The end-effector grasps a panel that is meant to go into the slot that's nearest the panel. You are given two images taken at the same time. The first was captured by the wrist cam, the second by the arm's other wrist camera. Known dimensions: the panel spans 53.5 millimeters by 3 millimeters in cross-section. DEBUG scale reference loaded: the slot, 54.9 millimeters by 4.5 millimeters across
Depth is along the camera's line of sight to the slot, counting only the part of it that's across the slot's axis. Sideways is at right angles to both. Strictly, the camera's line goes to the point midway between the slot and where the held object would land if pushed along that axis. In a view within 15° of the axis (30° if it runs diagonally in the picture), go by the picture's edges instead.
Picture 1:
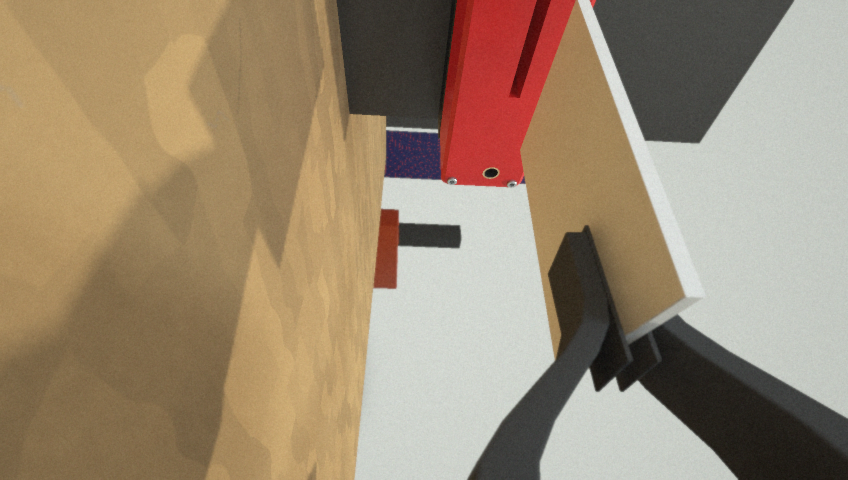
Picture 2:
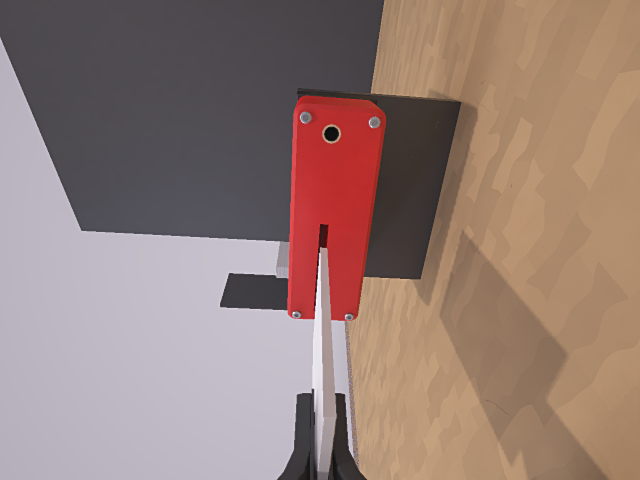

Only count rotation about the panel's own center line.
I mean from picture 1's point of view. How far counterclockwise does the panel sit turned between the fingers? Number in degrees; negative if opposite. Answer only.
-4
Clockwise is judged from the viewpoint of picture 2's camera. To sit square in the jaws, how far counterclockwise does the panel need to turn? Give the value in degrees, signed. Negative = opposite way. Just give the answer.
4
